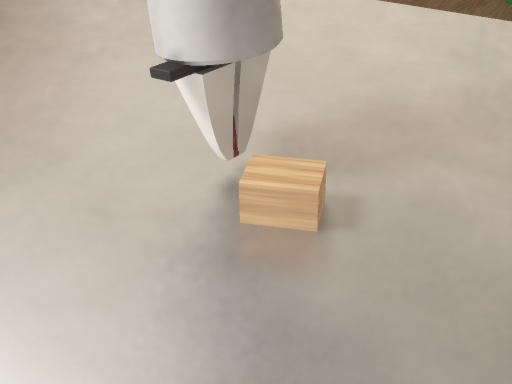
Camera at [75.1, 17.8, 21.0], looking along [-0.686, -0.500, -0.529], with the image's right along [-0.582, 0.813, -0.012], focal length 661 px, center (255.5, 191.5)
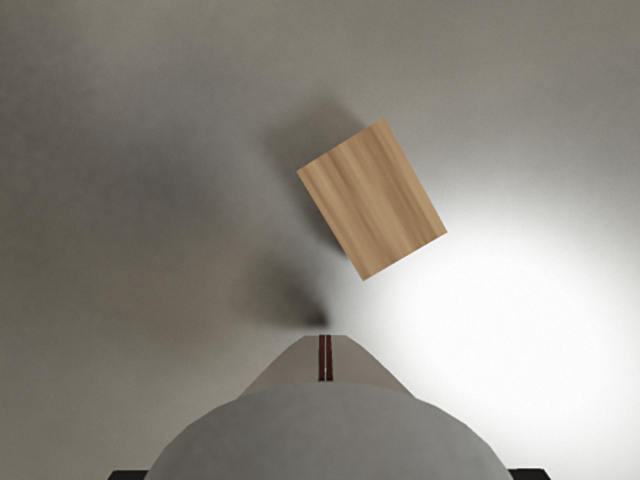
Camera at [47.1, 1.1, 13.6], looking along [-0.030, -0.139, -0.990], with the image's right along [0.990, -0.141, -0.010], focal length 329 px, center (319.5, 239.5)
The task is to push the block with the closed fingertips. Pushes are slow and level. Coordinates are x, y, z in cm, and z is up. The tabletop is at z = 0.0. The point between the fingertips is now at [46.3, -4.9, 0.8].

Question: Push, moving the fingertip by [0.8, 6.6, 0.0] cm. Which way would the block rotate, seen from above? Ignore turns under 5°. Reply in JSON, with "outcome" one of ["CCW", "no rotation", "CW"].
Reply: {"outcome": "CW"}

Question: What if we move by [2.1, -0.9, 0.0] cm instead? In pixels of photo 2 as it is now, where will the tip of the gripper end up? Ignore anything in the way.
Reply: [378, 353]

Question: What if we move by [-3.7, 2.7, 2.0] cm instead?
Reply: [206, 305]

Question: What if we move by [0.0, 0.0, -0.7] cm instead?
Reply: [325, 332]

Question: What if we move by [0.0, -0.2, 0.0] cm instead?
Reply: [325, 344]
